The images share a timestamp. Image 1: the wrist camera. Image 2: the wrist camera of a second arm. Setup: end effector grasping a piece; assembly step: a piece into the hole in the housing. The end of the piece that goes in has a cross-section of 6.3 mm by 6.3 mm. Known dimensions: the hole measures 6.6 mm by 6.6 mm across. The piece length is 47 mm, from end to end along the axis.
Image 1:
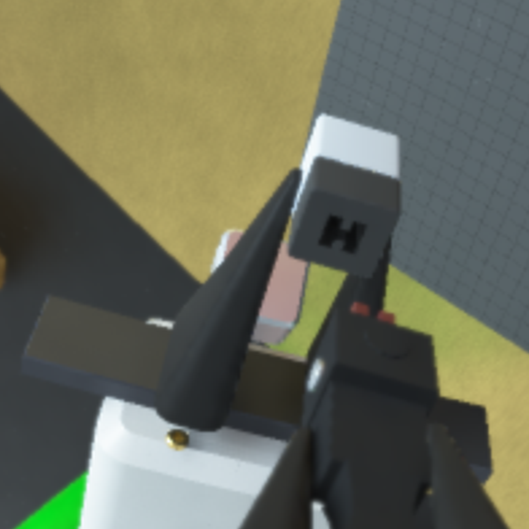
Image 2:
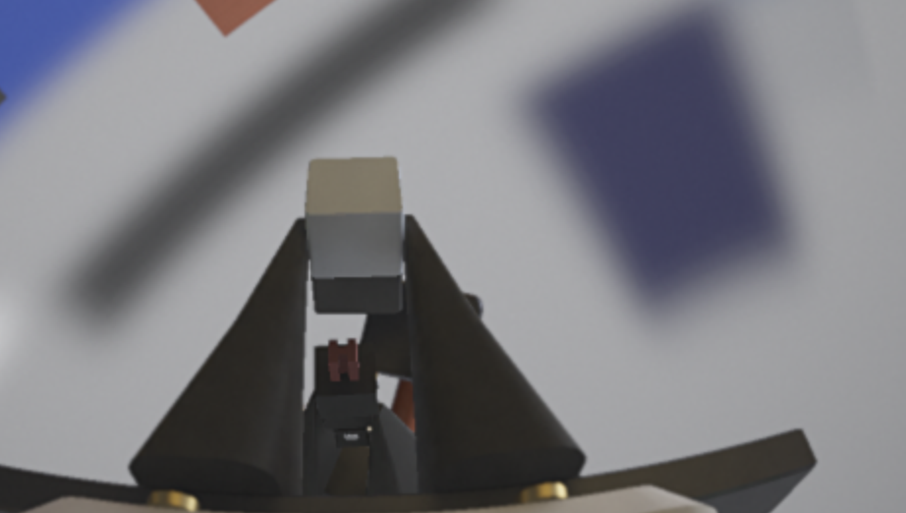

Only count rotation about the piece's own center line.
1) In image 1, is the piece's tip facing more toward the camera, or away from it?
away
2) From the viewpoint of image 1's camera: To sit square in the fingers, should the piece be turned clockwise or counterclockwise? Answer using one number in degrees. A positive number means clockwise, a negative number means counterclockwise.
-23
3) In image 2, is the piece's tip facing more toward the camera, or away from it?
toward
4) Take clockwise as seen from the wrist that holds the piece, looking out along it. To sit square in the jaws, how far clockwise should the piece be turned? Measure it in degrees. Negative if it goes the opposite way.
-23
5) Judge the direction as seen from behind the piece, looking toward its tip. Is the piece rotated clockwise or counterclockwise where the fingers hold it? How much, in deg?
clockwise, 23 degrees
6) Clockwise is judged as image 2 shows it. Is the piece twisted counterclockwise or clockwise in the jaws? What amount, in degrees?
counterclockwise, 23 degrees
